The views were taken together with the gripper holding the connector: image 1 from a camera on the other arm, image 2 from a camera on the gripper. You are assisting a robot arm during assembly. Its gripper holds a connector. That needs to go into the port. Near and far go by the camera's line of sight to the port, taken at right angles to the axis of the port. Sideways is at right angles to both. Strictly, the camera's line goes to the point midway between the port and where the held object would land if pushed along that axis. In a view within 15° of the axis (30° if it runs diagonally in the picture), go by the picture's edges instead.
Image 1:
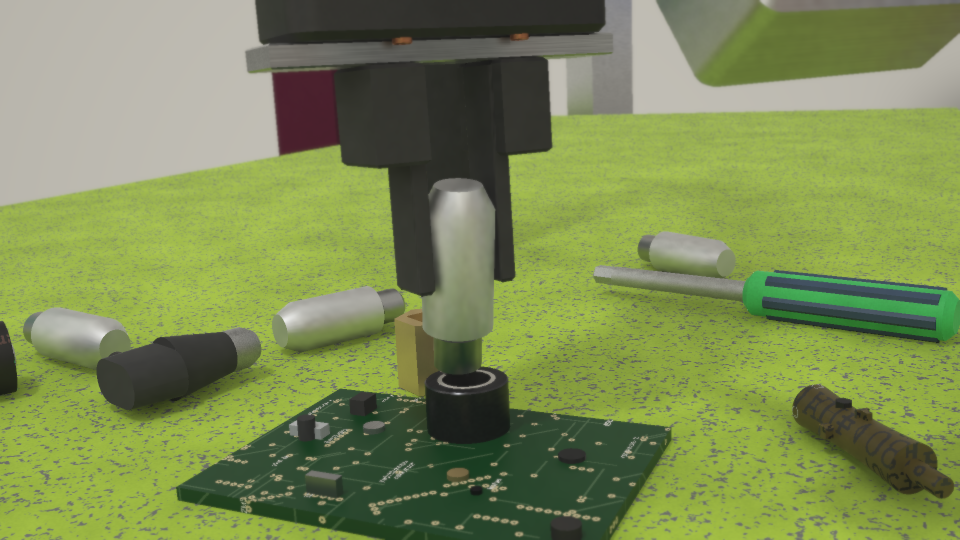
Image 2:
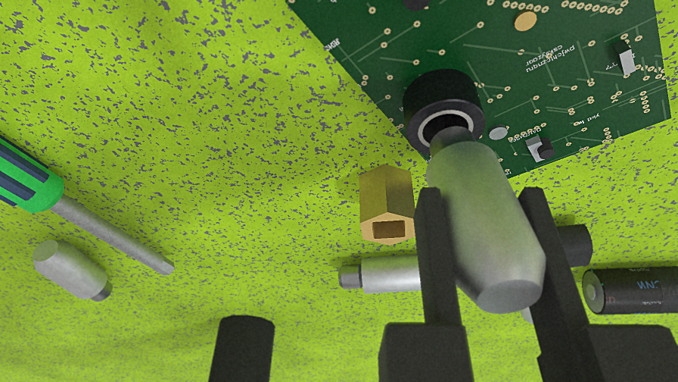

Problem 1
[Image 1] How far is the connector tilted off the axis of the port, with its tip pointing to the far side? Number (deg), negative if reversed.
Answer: 10
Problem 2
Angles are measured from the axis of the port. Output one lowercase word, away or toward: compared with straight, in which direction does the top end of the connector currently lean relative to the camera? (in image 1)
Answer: toward
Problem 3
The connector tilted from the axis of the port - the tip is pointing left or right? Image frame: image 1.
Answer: left
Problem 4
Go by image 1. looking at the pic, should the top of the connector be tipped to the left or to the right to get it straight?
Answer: left
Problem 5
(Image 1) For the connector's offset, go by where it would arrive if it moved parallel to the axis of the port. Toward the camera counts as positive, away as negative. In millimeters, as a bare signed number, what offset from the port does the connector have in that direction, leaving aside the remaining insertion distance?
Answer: -1.1
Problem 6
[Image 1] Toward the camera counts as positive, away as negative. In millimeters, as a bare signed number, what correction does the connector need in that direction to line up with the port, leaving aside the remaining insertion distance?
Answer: 1.1
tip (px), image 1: (457, 369)
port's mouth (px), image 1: (466, 378)
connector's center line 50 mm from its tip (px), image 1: (458, 205)
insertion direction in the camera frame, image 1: [0.04, 0.98, 0.21]
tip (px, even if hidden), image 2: (450, 141)
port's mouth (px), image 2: (445, 130)
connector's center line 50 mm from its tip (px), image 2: (500, 275)
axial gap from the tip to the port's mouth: 2.6 mm
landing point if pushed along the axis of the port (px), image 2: (449, 135)
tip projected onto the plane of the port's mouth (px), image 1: (458, 378)
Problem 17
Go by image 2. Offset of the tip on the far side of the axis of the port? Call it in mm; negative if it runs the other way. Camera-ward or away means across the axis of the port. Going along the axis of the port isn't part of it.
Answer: 2.4
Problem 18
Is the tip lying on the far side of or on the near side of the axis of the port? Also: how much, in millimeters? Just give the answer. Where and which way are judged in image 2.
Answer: far side, 2.4 mm
